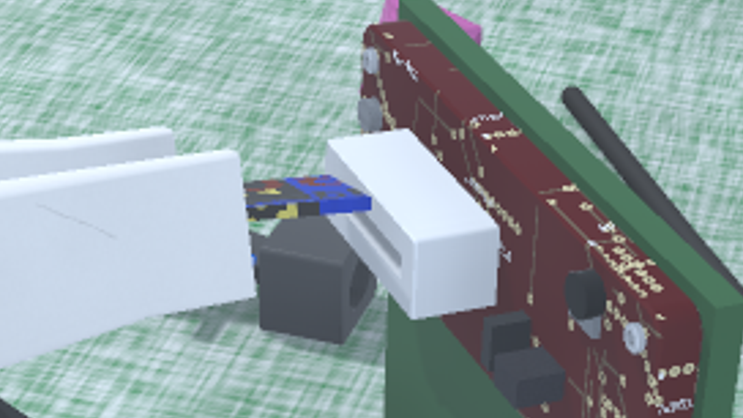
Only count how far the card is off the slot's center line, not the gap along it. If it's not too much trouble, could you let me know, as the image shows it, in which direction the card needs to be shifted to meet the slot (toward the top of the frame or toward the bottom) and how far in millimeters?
Toward the bottom of the frame, 6 mm
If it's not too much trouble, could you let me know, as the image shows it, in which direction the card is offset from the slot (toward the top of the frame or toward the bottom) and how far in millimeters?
Toward the top of the frame, 6 mm
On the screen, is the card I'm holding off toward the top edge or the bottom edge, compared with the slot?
top
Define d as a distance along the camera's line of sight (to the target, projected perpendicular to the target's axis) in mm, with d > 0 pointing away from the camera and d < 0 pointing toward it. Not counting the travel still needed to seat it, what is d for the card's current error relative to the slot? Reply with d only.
-3
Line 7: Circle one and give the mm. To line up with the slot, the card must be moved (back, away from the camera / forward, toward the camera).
Back, away from the camera, 3 mm
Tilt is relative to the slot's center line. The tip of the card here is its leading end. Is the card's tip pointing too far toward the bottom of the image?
Yes
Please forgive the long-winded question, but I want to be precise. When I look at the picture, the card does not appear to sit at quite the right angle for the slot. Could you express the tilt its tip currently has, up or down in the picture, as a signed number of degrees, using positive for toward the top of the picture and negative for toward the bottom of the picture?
-4°
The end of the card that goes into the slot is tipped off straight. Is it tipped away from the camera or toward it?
toward
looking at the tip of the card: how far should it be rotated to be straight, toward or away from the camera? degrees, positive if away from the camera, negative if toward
+6°
